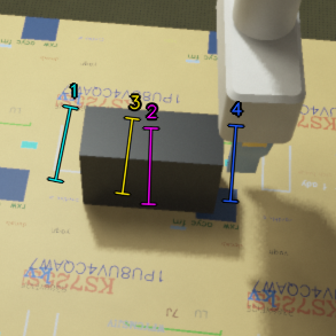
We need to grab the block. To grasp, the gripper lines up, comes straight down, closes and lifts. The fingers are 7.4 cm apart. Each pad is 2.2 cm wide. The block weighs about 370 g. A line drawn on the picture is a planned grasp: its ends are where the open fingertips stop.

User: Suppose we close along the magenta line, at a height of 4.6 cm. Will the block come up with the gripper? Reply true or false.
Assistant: true
